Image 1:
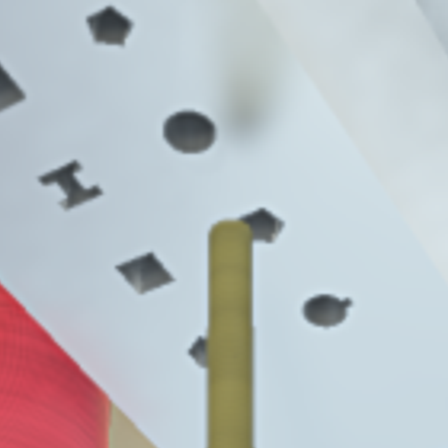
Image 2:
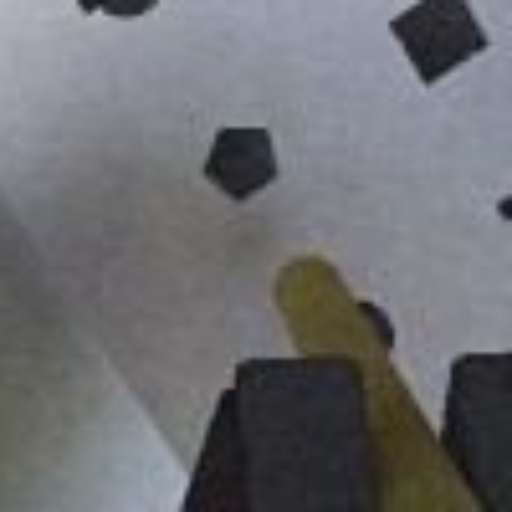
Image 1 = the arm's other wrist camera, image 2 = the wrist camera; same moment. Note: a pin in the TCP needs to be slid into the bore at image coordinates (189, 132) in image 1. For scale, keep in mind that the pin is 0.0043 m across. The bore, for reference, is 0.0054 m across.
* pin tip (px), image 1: [230, 235]
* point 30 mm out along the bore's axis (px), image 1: [157, 351]
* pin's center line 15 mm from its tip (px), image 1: [230, 345]
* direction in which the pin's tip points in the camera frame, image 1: [0.00, -0.77, 0.64]
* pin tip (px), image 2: [307, 290]
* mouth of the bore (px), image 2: [353, 340]
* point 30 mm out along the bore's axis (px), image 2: [468, 465]
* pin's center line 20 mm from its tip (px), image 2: [352, 372]
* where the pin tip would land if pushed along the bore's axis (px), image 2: [280, 261]
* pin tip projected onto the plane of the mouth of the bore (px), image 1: [236, 177]
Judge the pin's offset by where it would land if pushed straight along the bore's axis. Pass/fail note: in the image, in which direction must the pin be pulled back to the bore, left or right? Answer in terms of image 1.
Left
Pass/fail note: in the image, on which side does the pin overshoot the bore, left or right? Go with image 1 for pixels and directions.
Right
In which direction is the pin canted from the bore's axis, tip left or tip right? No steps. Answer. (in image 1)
left
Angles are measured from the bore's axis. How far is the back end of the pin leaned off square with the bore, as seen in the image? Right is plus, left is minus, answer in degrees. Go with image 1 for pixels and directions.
4.3°
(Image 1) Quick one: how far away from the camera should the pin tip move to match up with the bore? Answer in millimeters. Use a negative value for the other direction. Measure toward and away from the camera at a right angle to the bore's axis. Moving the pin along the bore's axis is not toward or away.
-4.8
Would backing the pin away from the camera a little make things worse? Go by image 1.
Yes
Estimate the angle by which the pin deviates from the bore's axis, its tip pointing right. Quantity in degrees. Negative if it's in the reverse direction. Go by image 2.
4.3
